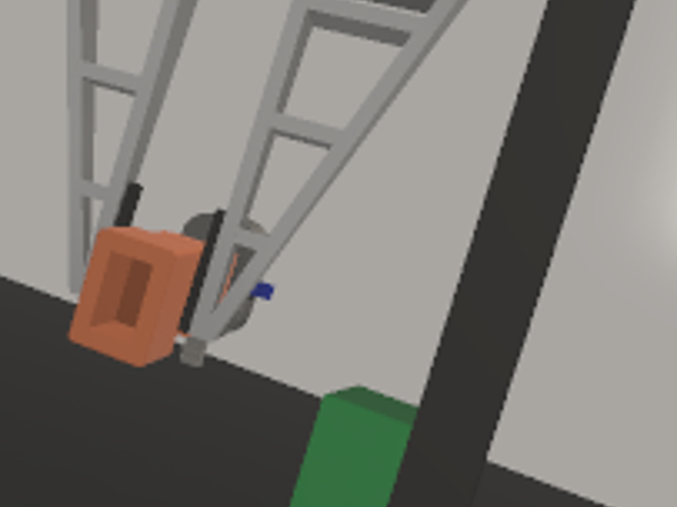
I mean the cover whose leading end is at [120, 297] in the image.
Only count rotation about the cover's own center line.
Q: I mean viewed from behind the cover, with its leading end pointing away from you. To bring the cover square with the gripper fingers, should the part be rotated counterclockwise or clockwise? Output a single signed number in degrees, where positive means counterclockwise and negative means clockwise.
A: 0
